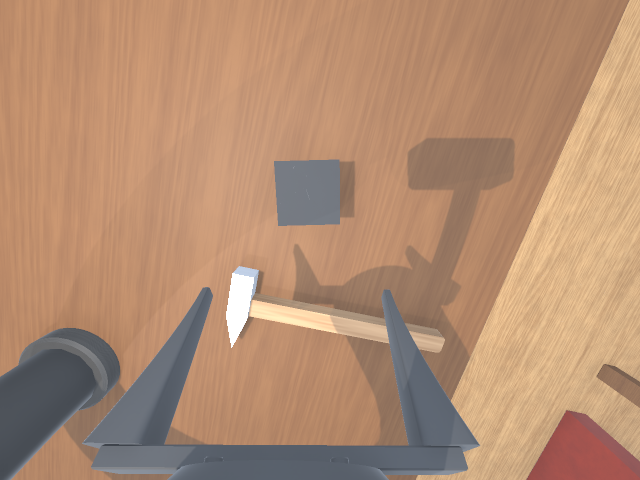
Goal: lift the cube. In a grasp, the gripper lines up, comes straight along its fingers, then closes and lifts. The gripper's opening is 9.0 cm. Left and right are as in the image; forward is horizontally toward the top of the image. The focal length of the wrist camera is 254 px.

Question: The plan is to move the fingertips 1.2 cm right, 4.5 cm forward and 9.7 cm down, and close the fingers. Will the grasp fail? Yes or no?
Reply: No
